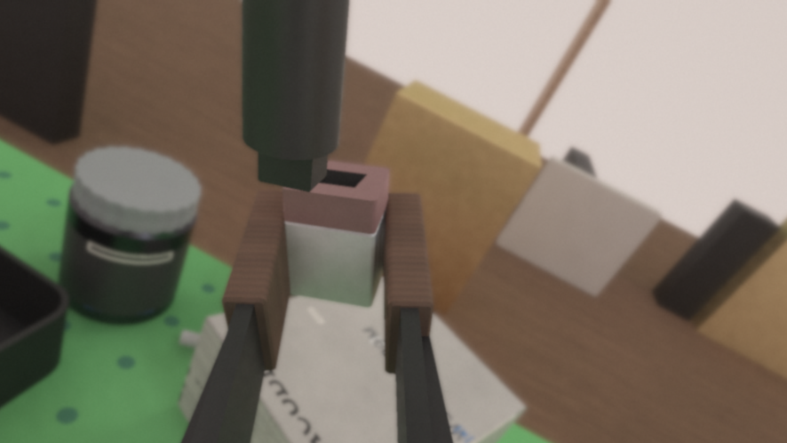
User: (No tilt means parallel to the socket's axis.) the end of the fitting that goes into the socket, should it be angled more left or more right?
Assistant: right
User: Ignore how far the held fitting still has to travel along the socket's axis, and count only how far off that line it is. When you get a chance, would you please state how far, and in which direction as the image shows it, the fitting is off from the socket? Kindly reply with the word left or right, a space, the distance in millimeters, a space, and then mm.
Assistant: left 7 mm
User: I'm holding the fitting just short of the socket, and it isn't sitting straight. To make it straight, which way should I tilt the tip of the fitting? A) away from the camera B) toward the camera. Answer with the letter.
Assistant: B
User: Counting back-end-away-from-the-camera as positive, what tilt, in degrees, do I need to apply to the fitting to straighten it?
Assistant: 2 degrees
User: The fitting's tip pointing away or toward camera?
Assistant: away
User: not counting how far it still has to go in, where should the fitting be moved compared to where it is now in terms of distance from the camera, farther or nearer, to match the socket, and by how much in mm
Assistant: farther, 24 mm
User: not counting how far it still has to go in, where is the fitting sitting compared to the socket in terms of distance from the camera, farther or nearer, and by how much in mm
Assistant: nearer, 24 mm
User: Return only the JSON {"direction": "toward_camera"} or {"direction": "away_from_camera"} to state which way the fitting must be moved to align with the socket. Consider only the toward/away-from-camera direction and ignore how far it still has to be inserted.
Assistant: {"direction": "away_from_camera"}
